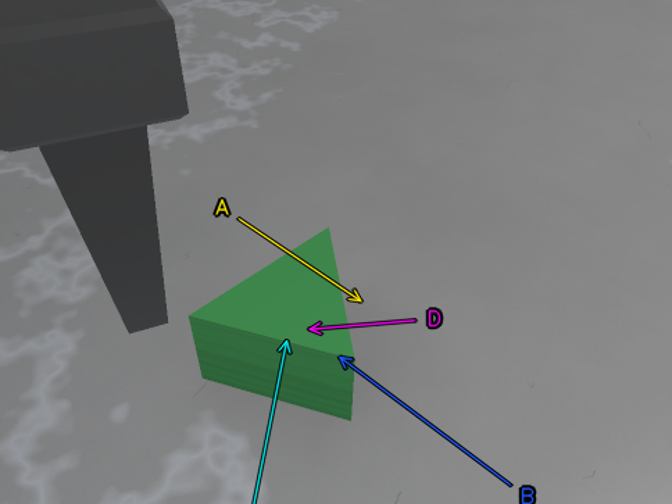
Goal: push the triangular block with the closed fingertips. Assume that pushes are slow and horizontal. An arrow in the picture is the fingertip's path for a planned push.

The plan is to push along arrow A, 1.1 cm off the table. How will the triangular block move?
It slides, and turns clockwise by about 55° (seen from above).
